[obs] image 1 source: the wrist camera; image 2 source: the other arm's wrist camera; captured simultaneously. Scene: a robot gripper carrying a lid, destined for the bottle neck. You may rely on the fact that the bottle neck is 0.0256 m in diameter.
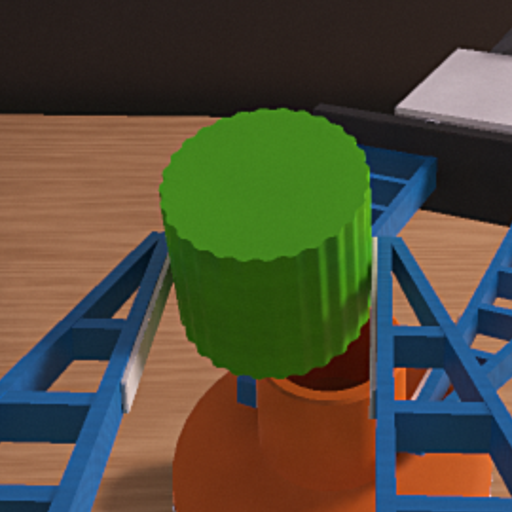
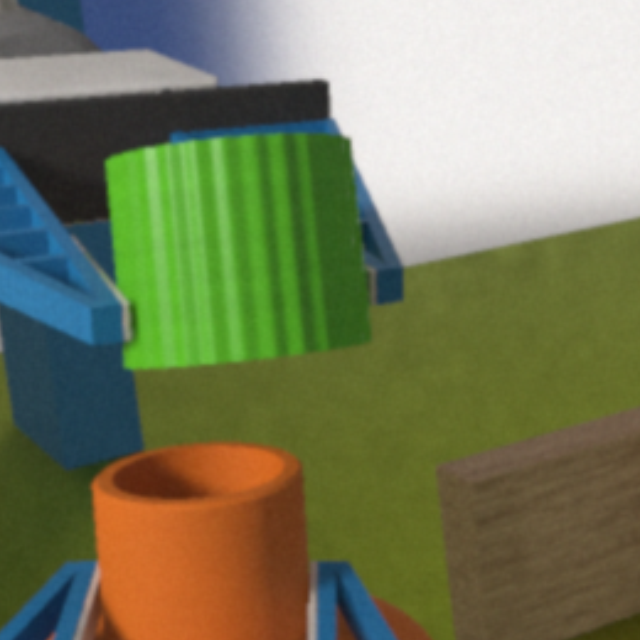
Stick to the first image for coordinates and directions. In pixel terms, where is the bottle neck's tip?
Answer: (330, 342)
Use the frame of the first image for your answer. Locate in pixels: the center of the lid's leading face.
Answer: (276, 294)
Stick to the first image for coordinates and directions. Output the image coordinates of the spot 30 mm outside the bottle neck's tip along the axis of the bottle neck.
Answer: (327, 194)
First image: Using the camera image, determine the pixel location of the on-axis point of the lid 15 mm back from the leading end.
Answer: (270, 228)
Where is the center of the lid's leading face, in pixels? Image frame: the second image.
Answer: (249, 353)
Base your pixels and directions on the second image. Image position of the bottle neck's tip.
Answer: (198, 471)
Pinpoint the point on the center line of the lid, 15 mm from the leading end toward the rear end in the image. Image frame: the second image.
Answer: (237, 234)
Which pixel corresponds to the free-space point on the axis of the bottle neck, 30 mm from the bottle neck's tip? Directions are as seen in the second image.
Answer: (181, 226)
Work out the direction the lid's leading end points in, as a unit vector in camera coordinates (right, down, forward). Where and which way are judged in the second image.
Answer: [0.10, 0.99, -0.07]
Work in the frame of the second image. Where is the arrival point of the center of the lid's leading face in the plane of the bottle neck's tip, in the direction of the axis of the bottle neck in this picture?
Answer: (255, 453)
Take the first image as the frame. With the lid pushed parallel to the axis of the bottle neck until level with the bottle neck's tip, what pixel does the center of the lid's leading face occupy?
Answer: (279, 355)
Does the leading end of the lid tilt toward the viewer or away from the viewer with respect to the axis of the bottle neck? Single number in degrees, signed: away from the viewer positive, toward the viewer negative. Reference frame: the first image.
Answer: 9.5
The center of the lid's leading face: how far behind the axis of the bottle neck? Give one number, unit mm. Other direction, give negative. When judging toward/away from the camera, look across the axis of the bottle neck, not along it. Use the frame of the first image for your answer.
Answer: -2
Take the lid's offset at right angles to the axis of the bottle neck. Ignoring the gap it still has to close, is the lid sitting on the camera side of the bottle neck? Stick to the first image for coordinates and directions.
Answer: Yes
